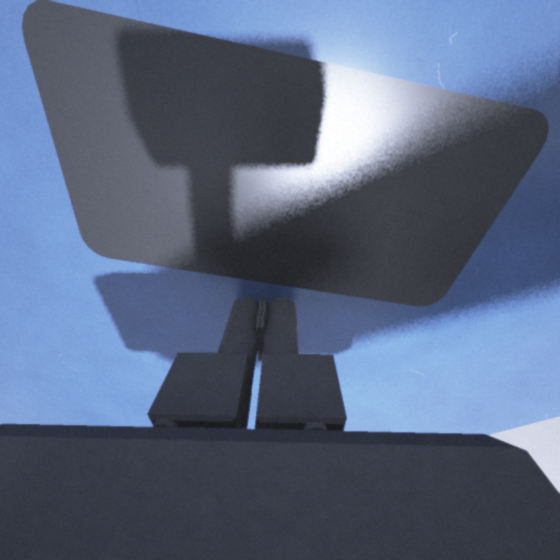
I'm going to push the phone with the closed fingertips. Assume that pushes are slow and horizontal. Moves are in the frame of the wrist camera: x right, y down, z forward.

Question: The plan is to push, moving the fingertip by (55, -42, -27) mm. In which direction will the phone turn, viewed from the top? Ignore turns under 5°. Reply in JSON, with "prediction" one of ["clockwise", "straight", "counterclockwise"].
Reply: {"prediction": "counterclockwise"}

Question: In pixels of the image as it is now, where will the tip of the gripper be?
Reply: (407, 213)

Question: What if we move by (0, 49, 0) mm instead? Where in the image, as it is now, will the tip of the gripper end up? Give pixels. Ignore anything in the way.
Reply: (264, 413)

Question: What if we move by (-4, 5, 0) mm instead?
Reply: (256, 322)
